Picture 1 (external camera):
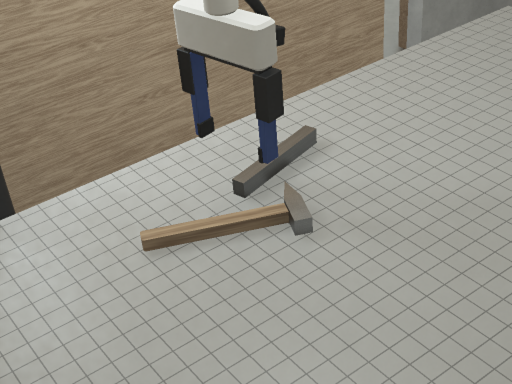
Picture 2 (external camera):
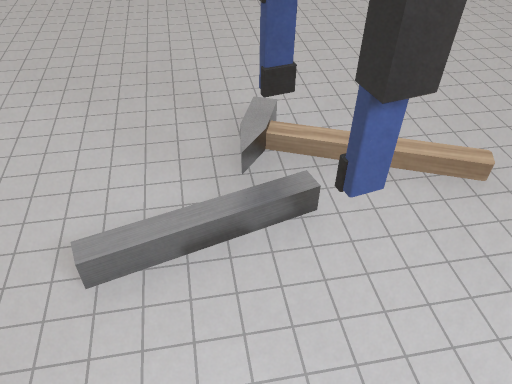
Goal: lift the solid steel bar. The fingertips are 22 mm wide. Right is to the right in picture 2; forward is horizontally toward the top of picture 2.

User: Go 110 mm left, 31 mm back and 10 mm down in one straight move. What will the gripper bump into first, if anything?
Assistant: Nothing
